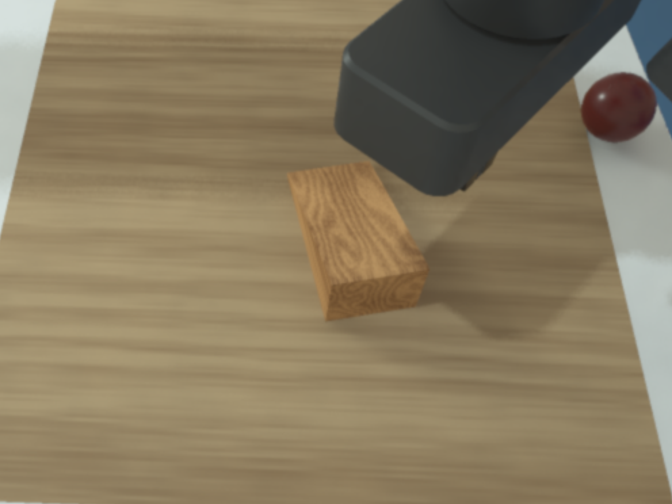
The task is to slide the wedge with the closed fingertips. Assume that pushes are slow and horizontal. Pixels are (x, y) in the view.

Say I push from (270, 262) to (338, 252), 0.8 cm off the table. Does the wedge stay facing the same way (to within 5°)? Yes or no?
Yes
